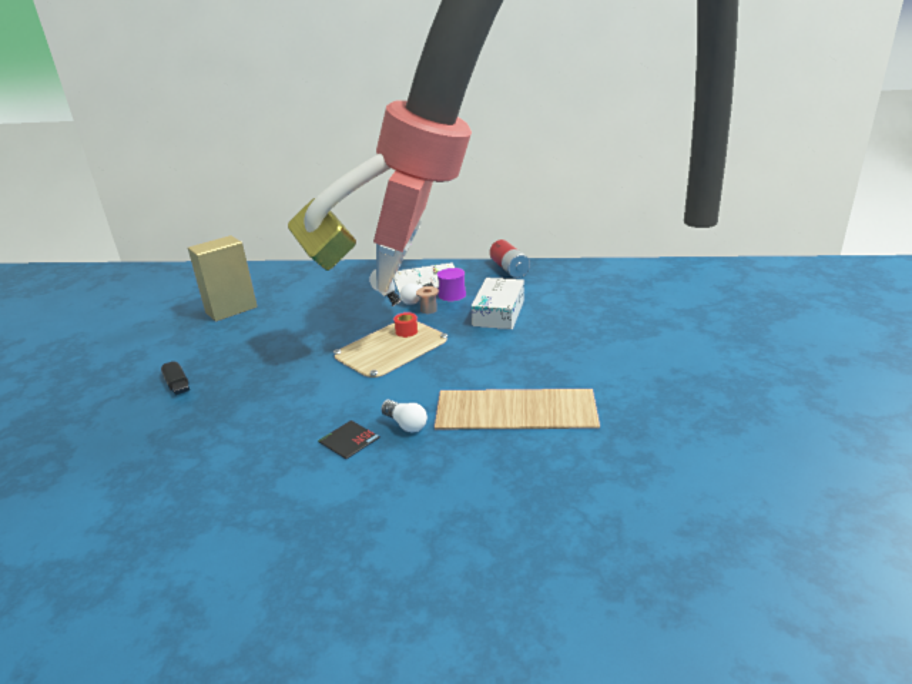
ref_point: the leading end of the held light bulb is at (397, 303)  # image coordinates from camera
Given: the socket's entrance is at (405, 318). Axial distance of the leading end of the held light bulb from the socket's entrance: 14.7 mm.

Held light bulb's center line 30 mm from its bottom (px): (378, 274)
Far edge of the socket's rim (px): (404, 314)
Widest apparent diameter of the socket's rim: 15 px
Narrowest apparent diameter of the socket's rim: 7 px
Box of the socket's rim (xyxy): [397, 314, 412, 321]
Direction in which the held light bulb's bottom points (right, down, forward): [0.54, 0.83, 0.15]
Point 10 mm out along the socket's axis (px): (404, 308)
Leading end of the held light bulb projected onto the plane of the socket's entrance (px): (398, 317)
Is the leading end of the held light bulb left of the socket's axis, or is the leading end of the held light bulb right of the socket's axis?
Left
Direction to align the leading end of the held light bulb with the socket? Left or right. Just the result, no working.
Right
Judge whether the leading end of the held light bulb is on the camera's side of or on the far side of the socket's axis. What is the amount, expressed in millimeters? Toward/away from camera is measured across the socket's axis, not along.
Hard to tell from this view: probably between 8 mm to the camera's side and 4 mm to the far side. I'd look again from closer, or from another side.
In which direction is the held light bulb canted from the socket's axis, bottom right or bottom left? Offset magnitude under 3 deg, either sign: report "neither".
Right
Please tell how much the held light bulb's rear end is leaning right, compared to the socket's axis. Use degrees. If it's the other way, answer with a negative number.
-27
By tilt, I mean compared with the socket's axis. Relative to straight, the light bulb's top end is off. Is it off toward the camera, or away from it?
away
